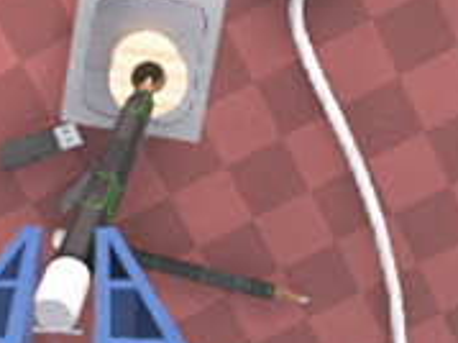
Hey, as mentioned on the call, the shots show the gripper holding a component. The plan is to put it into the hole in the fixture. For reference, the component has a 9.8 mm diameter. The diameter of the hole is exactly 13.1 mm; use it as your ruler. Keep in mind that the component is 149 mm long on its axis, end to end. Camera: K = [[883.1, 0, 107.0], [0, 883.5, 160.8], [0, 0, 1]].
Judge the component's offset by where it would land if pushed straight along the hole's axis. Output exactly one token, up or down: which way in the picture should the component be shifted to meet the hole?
down
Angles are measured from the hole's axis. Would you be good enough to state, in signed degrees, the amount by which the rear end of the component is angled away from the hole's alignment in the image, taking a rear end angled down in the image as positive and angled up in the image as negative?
+9°
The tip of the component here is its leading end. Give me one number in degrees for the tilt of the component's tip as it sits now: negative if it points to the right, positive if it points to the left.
-10°
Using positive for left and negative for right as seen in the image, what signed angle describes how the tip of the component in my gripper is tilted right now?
-10°
